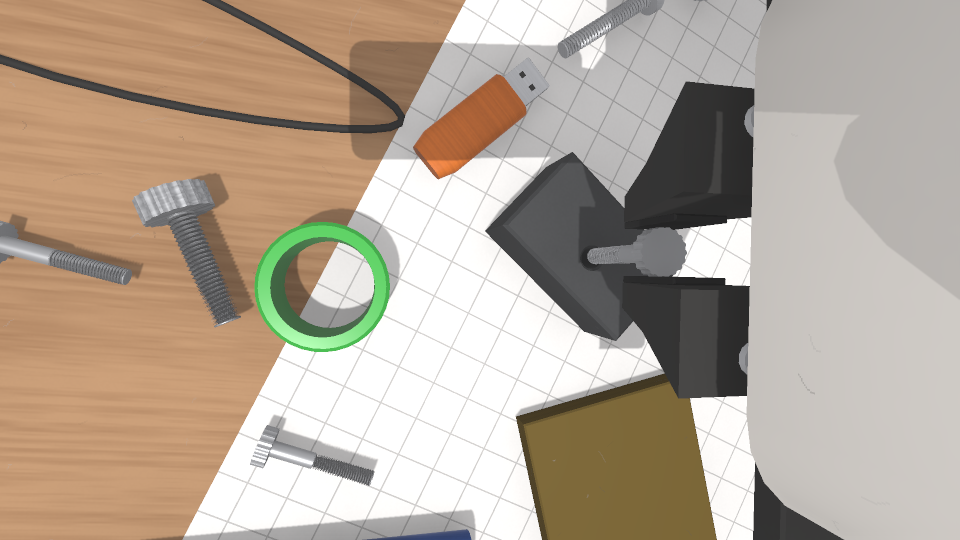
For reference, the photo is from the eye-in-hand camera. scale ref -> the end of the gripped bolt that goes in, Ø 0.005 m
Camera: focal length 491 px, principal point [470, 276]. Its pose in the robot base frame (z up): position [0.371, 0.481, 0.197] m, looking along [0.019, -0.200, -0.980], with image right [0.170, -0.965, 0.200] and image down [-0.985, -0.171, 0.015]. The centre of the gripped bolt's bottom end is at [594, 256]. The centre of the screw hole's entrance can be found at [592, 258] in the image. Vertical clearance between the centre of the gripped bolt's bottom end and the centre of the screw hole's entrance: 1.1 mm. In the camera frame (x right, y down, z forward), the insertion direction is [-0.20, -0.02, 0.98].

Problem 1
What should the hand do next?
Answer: It's lined up and straight, so slide it straight in.
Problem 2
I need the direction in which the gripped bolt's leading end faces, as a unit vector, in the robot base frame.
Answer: [0.00, 0.00, -1.00]
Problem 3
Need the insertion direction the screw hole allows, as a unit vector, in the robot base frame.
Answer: [0.00, 0.00, -1.00]
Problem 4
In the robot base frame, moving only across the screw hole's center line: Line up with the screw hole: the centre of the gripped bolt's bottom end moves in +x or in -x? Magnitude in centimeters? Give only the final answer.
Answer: 0.1 cm -x
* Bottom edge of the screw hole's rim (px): [592, 268]
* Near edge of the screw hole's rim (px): [582, 258]
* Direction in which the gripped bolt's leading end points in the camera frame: [-0.20, -0.01, 0.98]
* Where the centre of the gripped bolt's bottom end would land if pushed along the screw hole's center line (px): [592, 256]
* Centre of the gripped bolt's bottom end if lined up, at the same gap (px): [593, 258]
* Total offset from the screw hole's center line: 0.1 cm
